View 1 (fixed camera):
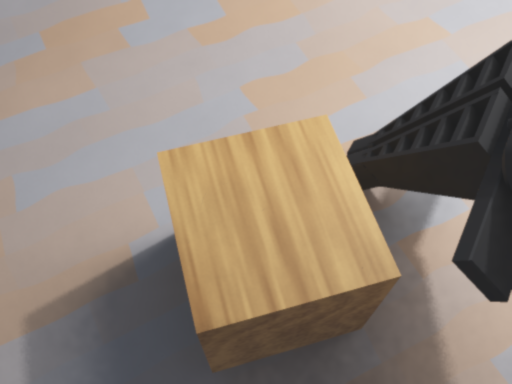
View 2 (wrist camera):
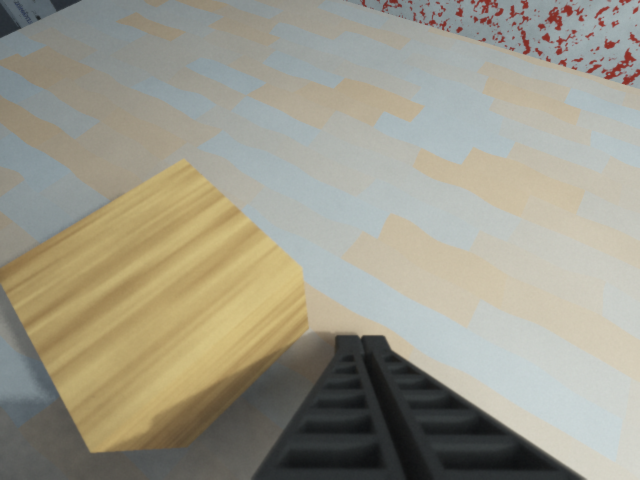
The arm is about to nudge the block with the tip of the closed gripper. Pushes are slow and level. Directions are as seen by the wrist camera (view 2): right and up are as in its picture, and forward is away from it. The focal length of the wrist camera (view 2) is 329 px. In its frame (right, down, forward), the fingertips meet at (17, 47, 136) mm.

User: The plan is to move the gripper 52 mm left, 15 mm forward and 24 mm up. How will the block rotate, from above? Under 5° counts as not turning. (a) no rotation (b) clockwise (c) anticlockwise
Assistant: c
